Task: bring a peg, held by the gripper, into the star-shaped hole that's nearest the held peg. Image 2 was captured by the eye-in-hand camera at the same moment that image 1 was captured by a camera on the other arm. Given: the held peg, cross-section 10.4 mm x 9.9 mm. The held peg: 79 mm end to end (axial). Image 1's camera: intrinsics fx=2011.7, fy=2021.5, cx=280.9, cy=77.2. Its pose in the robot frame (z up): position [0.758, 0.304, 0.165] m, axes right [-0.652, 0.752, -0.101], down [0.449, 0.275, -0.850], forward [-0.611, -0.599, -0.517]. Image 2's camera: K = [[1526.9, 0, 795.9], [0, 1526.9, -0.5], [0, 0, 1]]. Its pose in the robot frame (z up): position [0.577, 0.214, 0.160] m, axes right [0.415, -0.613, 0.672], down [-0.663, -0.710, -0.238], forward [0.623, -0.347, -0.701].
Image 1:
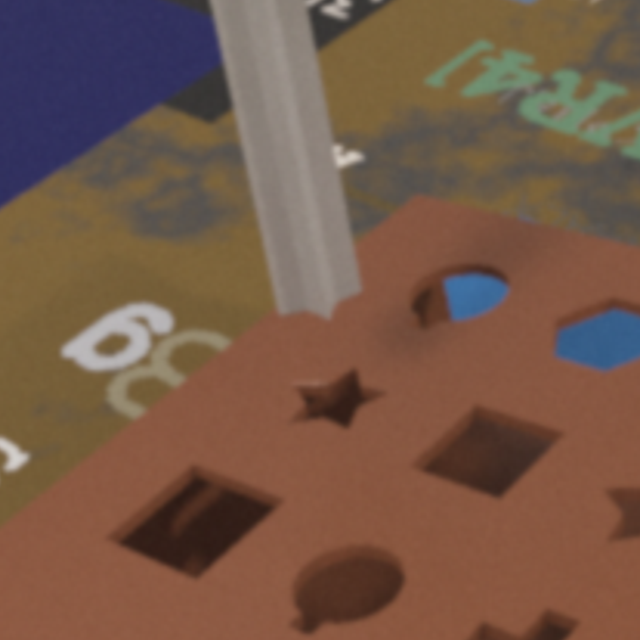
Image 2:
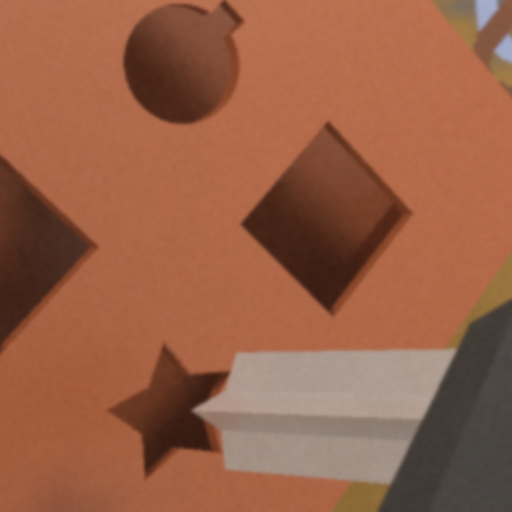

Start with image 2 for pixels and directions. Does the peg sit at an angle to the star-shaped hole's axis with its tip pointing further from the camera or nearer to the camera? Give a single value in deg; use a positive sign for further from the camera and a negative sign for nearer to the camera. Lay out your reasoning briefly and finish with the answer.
If it were straight, the peg would be seen about 30° from end-on
It's seen about 28° from end-on
Its tail end leans 30 - 28 = 2° nearer to the camera, so its tip points further from the camera
Answer: 2
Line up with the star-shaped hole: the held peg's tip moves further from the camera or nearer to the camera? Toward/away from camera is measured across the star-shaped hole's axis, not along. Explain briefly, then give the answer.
Image 2: tip at (246, 410), star-shaped hole at (175, 411)
Image 1: tip at (317, 298), star-shaped hole at (334, 398)
Let g be the gap along the axis, d the offset away from image 2's camera, and s the offset downward in image 2
s ≈ -0.7 mm
In image 2 it looks 6.1 mm out along the axis: 0.47 g + 0.88 d = 6.1
In image 1 it looks 12.0 mm out along the axis: 0.83 g + 0.16 d + 0.54 s = 12.0
Solving: g = 15.1 mm, d = -1.2 mm
Answer: Further
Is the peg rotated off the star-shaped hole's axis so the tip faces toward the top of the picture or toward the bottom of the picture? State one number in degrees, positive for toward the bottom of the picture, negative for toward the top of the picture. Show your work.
Tip at (246, 410)
20 mm back along its center line: (363, 414)
If it were straight, that would be at (370, 420)
The difference has a component of 5.5 px toward the top of the picture
At about 12.37 px/mm, that's 5.5 / 12.37 = 0.4 mm
Its tail end leans asin(0.4 / 20) = 1° that way, so its tip points toward the bottom of the picture
Answer: 1
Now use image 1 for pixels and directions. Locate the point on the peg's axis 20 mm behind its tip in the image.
(288, 155)
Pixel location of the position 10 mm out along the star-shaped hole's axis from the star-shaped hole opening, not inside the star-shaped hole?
(318, 331)
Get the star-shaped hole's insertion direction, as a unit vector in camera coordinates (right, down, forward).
[0.21, 0.88, 0.42]
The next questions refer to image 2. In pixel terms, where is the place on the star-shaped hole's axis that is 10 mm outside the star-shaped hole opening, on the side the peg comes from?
(227, 416)
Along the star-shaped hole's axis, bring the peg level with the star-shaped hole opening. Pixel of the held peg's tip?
(166, 403)
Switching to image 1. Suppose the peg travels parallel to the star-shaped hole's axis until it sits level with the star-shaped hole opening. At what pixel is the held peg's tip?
(342, 401)
